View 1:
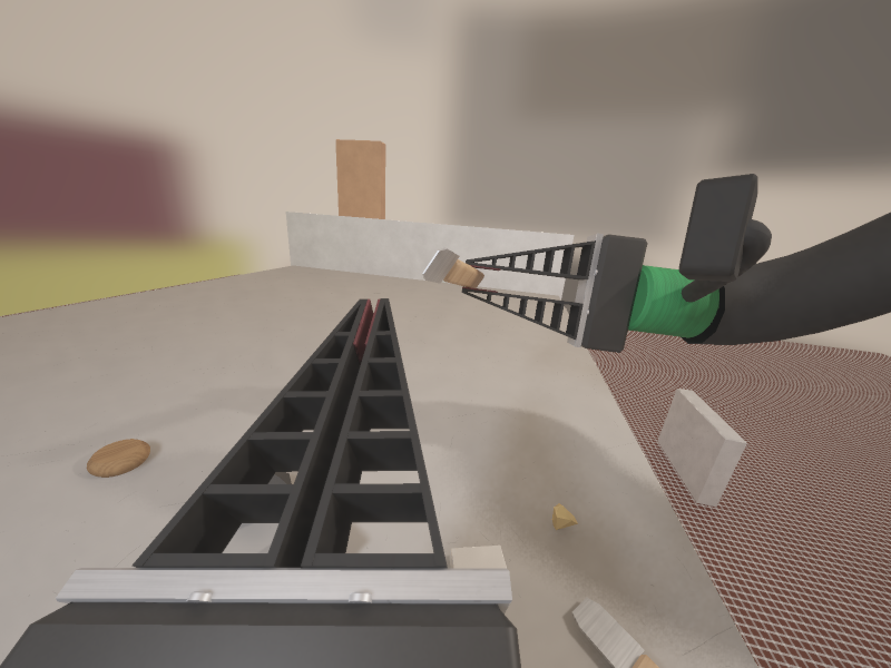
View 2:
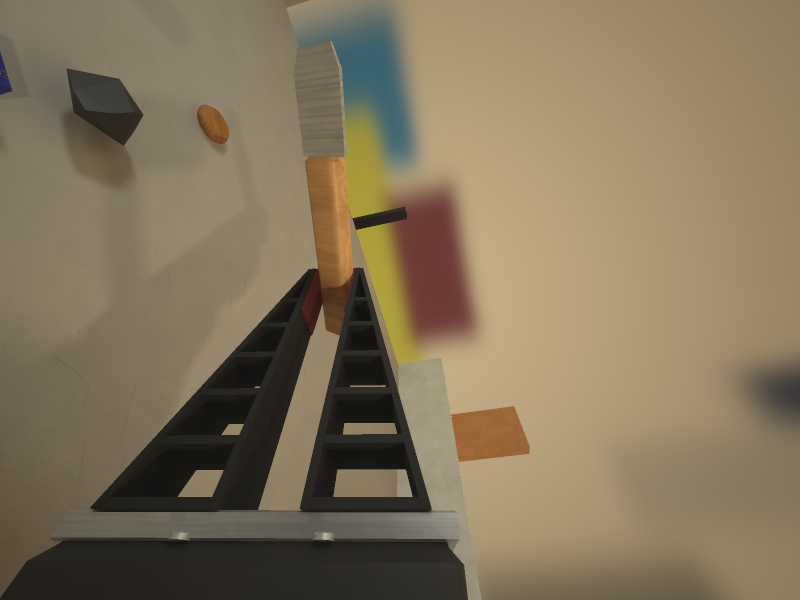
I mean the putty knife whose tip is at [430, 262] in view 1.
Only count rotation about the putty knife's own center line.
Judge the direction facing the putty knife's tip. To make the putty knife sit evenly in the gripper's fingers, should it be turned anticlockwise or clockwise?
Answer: anticlockwise

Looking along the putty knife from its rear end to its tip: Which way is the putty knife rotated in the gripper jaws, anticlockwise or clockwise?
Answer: anticlockwise

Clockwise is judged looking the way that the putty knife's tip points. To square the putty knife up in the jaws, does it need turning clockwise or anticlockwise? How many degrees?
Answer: 29° clockwise

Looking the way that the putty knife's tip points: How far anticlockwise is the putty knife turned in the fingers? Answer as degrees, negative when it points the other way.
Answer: +29
